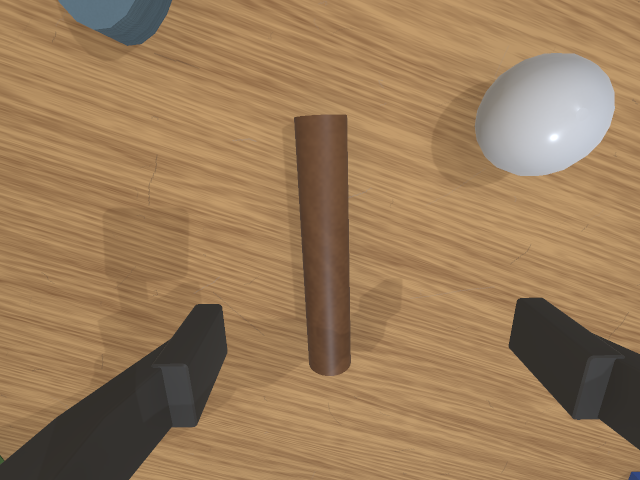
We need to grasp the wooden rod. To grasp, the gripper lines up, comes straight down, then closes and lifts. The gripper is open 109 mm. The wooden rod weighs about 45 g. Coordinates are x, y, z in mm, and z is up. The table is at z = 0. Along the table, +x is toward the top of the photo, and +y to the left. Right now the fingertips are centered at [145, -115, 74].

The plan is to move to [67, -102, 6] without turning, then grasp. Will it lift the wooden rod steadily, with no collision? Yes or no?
No

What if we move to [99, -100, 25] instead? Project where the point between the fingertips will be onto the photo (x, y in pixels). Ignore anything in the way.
[326, 350]

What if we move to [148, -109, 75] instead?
[352, 322]

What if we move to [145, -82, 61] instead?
[285, 308]

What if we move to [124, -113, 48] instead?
[354, 334]

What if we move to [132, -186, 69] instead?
[536, 346]

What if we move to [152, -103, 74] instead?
[336, 310]

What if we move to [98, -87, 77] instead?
[296, 430]
